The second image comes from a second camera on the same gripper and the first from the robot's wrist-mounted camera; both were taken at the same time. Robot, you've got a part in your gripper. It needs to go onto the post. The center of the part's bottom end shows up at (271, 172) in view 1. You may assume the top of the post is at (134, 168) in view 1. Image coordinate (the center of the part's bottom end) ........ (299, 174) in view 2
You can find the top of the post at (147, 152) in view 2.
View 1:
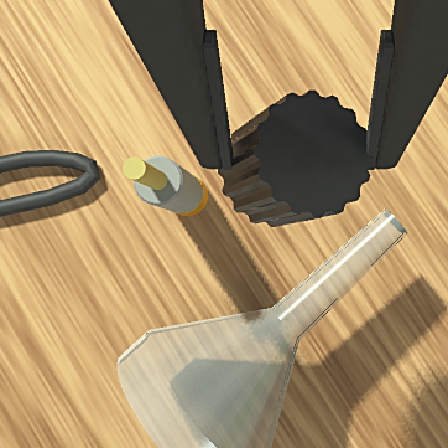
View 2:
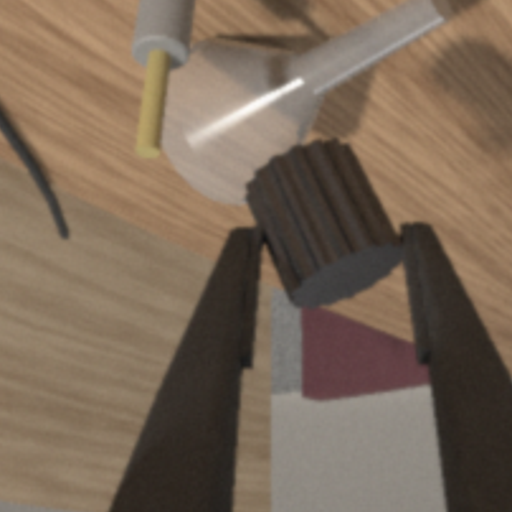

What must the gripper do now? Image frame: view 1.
Swing the part's tail end 22° to the left, pivoting on its leading end. Move the part 30.8 mm to the left and 1.5 mm toward the top of the picture. Then guide it straight on.
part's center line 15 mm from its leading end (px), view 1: (297, 160)
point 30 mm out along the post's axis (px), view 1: (90, 145)
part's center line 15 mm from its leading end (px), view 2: (330, 238)
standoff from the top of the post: 4.6 mm
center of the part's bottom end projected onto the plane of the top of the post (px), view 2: (299, 154)
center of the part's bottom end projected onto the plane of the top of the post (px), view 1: (272, 174)

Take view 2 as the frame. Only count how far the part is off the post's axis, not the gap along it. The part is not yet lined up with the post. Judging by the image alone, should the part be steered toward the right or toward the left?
Toward the left

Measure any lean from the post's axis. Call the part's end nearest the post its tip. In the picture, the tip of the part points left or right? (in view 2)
left

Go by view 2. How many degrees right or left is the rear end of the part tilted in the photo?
22° right.
